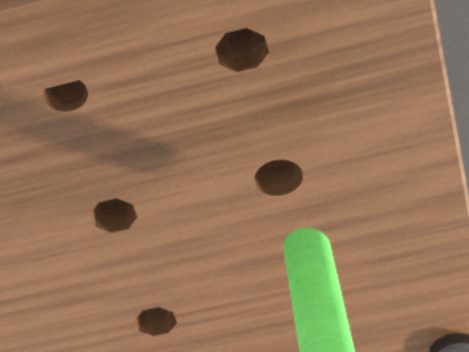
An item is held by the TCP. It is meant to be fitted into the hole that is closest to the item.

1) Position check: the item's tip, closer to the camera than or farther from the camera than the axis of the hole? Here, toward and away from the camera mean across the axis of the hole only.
farther

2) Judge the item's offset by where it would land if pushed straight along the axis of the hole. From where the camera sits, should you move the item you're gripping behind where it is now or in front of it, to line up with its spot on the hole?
In front

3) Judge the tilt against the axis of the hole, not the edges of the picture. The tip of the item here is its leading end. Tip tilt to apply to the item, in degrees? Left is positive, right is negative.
+2.5°

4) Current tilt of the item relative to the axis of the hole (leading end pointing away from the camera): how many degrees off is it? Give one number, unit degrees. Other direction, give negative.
+12.9
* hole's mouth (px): x=278, y=177
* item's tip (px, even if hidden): x=306, y=244
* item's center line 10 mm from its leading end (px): x=317, y=302
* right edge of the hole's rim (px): x=302, y=172
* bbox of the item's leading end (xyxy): [287, 229, 324, 260]
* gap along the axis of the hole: 7.7 mm
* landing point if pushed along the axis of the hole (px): x=293, y=195
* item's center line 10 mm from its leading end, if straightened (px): x=325, y=317
